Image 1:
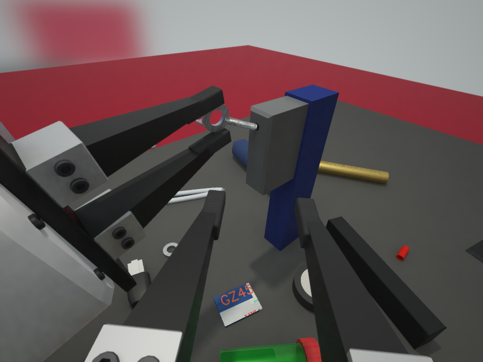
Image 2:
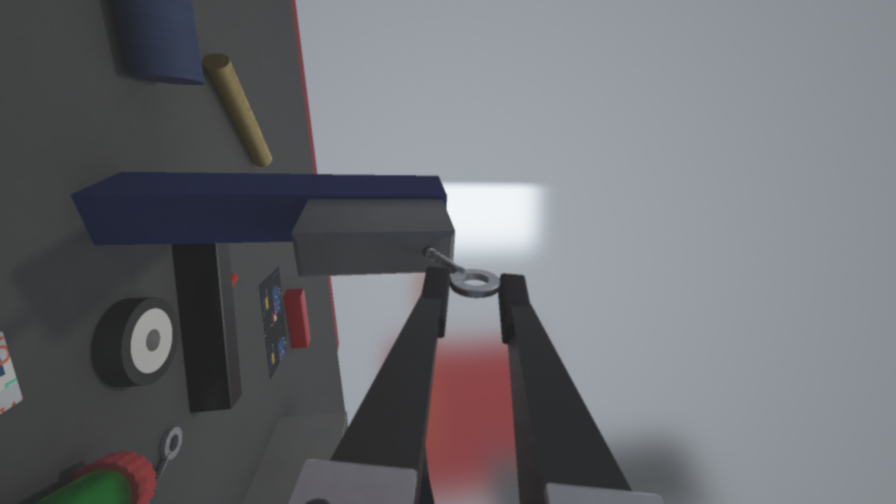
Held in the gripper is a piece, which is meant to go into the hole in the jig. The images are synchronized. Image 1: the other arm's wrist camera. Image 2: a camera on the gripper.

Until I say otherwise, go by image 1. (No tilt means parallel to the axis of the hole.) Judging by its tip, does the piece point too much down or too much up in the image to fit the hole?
down
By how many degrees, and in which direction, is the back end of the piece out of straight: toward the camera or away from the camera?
7°, toward the camera
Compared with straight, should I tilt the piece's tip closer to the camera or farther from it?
Closer to the camera.
